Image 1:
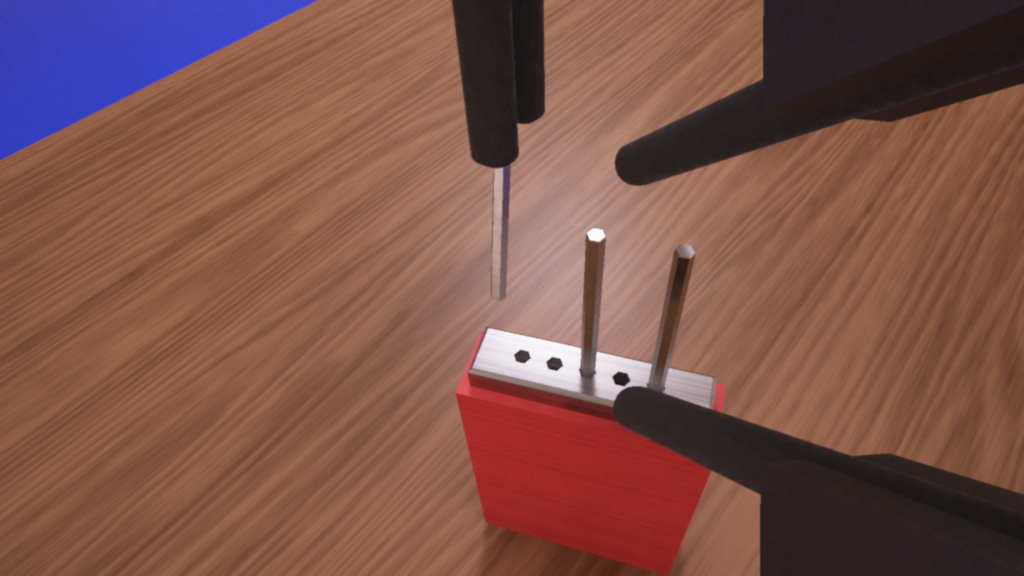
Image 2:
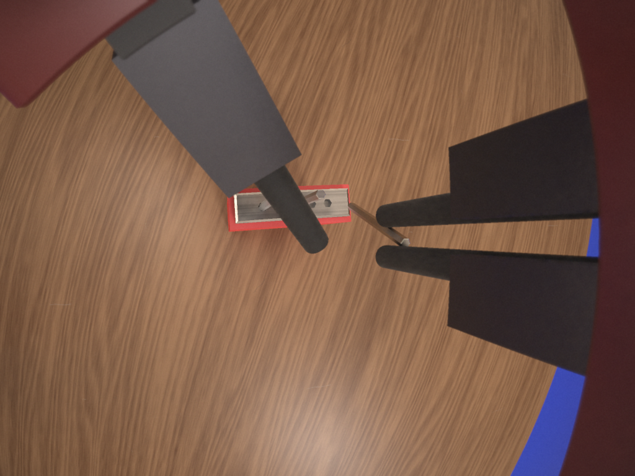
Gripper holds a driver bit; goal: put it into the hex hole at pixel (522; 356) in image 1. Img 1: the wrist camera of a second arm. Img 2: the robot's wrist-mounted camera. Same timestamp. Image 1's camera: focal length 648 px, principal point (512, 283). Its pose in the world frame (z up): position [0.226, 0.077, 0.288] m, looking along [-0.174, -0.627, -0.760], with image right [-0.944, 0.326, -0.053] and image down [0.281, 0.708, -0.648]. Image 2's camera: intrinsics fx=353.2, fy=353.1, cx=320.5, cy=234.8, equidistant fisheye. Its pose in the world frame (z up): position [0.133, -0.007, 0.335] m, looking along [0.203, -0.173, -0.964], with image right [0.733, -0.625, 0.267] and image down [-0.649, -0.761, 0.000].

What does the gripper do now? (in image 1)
Swing the driver bit's back end 6.3° left and 17.6° closer to the camera, pivoting on its leading end. Turn it 4.6° counterclockwise, as seen from its back end. Shift the driver bit 0.56 cm right and 0.65 cm closer to the camera. Then push it straight in.

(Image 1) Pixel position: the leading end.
(498, 297)

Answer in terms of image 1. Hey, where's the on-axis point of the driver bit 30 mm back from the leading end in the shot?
(500, 202)

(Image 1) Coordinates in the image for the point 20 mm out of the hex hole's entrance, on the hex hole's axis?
(519, 317)

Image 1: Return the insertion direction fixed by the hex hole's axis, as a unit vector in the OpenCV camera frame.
[0.05, 0.65, 0.76]

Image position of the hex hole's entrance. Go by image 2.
(327, 203)

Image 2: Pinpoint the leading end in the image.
(351, 206)

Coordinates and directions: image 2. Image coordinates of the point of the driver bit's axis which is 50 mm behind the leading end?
(390, 232)

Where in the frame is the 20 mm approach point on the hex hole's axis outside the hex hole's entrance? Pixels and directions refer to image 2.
(337, 200)

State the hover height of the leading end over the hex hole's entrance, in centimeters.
2.21 cm

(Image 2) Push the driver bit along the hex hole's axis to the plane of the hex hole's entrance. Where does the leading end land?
(339, 208)

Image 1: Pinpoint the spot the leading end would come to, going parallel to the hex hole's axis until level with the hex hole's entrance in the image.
(503, 341)

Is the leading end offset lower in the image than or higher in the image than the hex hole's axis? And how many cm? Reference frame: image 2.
lower, 0.54 cm

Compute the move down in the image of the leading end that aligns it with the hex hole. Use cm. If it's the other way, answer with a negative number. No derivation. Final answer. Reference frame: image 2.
-0.54

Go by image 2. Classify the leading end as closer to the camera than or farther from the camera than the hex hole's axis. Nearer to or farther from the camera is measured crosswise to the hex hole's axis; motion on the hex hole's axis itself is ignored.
farther

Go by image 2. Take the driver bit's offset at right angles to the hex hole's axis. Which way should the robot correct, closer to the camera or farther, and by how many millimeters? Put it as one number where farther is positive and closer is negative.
-6.6 mm
